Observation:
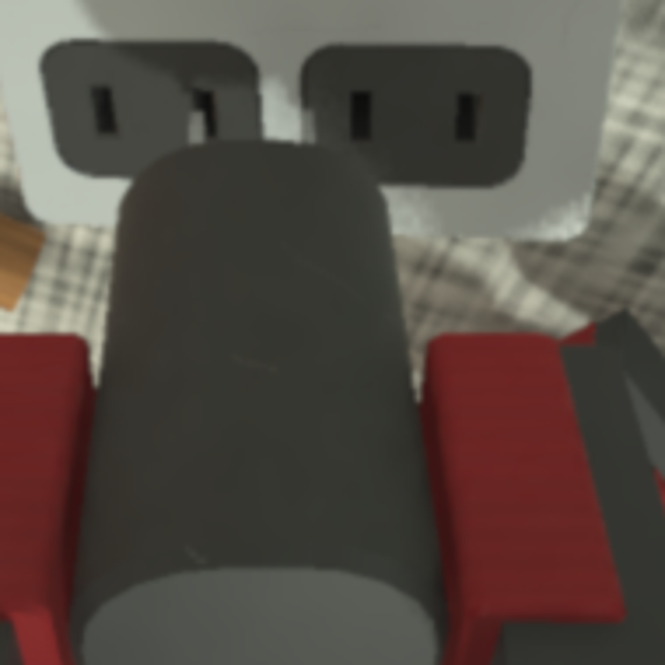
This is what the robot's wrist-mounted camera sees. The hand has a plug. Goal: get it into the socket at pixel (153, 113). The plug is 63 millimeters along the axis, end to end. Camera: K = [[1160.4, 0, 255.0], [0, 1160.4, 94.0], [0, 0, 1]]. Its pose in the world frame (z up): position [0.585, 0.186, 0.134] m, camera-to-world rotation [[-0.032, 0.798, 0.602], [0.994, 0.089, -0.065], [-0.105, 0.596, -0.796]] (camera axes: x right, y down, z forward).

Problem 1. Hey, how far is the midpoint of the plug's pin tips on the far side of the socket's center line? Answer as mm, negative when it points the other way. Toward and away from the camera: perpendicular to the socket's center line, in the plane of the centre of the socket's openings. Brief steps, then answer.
Tip at (251, 129), socket at (153, 113)
Gap along the axis ≈ 4.6 mm
Pushed straight in, it lands at (255, 106)
Its miss has a component of 29.9 px toward the camera
Scale that way ≈ 6.38 px/mm
Offset = 29.9 / 6.38 = 4.7 mm
Answer: -4.7
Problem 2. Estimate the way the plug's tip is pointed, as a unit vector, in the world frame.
[-0.01, -0.12, -0.99]
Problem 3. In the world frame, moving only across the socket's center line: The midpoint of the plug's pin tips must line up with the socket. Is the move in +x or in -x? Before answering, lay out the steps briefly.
Move right ≈ -12.0 mm, along [0.17, 0.99, 0.00]
Move away from the camera ≈ 4.7 mm, along [0.99, -0.17, 0.00]
x: -12.0 × 0.17 + 4.7 × 0.99 = 2.6 mm
Answer: +x
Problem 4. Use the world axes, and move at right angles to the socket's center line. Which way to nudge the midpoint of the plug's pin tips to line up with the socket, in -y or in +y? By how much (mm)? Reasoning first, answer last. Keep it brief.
Move right ≈ -12.0 mm, along [0.17, 0.99, 0.00]
Move away from the camera ≈ 4.7 mm, along [0.99, -0.17, 0.00]
y: -12.0 × 0.99 + 4.7 × -0.17 = -12.7 mm
Answer: -y, 12.7 mm
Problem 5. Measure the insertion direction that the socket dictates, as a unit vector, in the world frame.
[0.00, 0.00, -1.00]
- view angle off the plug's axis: 39°
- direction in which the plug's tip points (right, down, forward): [-0.01, -0.61, 0.79]
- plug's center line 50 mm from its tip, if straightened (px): (187, 498)
